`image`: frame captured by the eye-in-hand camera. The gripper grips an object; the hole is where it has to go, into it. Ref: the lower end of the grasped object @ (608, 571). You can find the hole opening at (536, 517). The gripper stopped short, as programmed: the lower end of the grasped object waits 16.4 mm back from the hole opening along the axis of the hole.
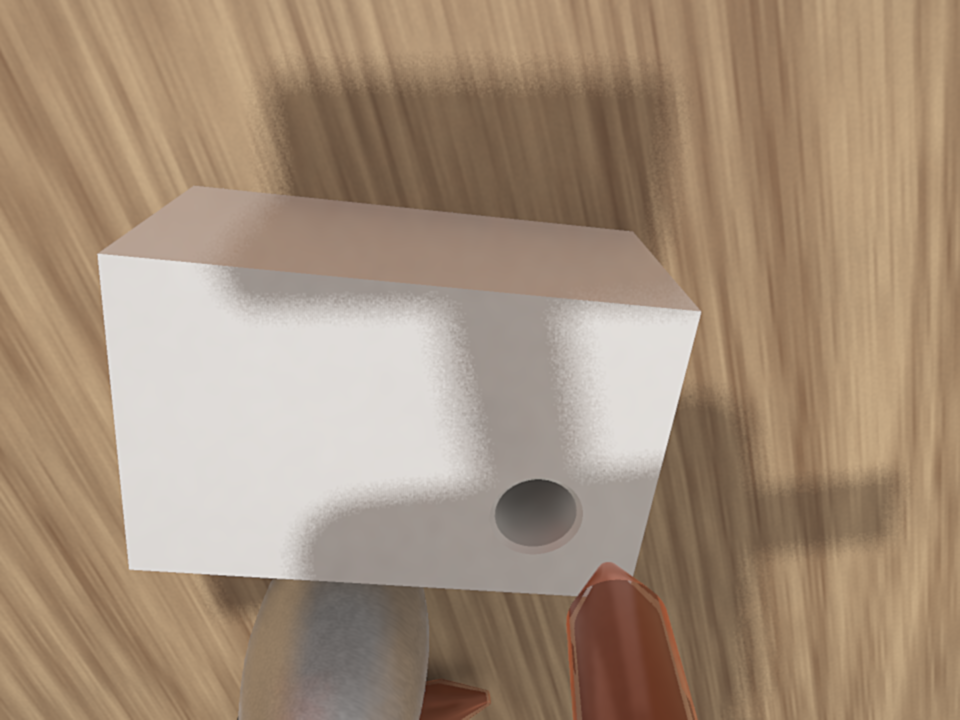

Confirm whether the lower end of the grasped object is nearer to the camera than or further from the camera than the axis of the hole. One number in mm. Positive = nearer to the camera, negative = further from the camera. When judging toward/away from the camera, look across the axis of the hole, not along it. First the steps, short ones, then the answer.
Leading end at (608, 571), hole at (536, 517)
Gap along the axis ≈ 16.4 mm
Pushed straight in, it lands at (585, 495)
Its miss has a component of 10.6 px nearer to the camera
Scale that way ≈ 5.58 px/mm
Offset = 10.6 / 5.58 = 1.9 mm
Answer: 1.9
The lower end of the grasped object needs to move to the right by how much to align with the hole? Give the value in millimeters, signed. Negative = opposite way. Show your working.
Leading end at (608, 571), hole at (536, 517)
Gap along the axis ≈ 16.4 mm
Pushed straight in, it lands at (585, 495)
Its miss has a component of 53.1 px to the right
Scale that way ≈ 6.85 px/mm
Offset = 53.1 / 6.85 = 7.8 mm
Answer: -7.8
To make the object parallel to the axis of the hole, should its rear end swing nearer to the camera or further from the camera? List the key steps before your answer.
Leading end at (608, 571)
20 mm back along its center line: (628, 684)
If it were straight, that would be at (647, 705)
The difference has a component of 21.9 px nearer to the camera
At about 6.97 px/mm, that's 21.9 / 6.97 = 3.1 mm
Its rear end leans asin(3.1 / 20) = 9° that way, so its leading end points further from the camera
Answer: further
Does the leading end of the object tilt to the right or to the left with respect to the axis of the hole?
right
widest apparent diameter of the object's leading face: 23 px
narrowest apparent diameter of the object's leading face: 20 px
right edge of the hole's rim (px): (576, 507)
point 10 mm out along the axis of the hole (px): (544, 562)
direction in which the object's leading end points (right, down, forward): [0.06, -0.30, 0.95]
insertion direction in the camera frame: [-0.04, -0.42, 0.90]
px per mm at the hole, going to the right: 6.8
